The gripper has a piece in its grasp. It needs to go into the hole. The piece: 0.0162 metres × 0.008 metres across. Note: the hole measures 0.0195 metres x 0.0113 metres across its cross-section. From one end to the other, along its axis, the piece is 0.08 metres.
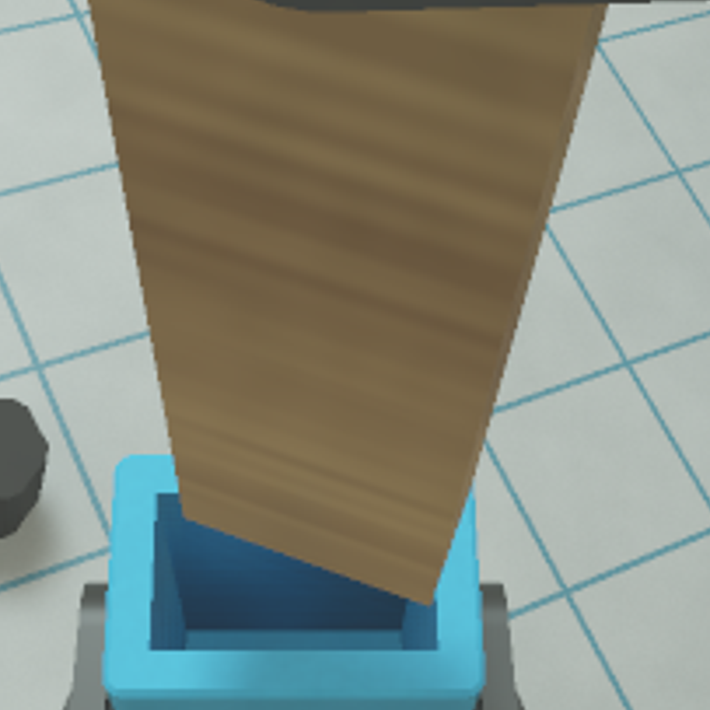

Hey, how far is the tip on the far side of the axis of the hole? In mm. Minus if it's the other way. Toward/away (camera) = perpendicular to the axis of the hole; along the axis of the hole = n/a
1
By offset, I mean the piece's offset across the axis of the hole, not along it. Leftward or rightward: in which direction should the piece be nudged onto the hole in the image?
Leftward
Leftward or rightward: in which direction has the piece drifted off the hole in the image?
Rightward
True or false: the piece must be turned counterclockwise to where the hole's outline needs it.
True
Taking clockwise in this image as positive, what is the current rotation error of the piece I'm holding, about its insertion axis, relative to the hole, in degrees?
+21°
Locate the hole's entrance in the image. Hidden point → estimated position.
[293, 569]
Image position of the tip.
[327, 506]
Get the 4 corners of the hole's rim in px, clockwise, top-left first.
[155, 493], [431, 493], [438, 650], [149, 650]
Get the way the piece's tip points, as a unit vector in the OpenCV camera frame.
[0.00, 0.45, 0.89]
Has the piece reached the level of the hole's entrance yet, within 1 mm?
no
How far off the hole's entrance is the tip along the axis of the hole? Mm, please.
11 mm
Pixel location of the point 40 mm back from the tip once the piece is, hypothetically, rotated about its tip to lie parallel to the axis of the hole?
[347, 147]
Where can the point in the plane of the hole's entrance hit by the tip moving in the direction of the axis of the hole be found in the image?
[324, 562]
